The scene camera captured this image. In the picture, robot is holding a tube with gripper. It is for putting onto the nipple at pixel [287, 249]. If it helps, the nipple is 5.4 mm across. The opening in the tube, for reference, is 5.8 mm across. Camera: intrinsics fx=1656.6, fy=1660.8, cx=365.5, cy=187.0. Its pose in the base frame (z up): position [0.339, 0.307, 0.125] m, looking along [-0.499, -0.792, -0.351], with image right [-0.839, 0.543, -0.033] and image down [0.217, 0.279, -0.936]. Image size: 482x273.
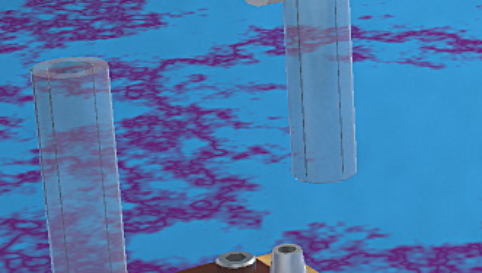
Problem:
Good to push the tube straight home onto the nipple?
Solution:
Not yet. Move the tube 6 mm left and 17 mm towards the camera. Then slide it straight on.
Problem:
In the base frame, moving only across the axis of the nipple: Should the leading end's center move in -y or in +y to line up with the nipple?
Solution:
+y
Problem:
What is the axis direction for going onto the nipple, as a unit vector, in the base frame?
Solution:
[0.00, 0.00, -1.00]
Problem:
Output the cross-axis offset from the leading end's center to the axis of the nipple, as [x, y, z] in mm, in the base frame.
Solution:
[13.6, 11.4, 0.0]
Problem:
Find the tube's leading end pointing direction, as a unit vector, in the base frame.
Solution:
[0.01, 0.02, -1.00]
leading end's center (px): [324, 173]
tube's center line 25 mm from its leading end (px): [316, 12]
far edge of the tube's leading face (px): [323, 163]
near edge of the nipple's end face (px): [287, 254]
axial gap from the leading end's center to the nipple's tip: 5 mm
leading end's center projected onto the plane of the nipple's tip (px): [326, 205]
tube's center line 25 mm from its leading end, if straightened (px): [317, 13]
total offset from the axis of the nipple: 18 mm
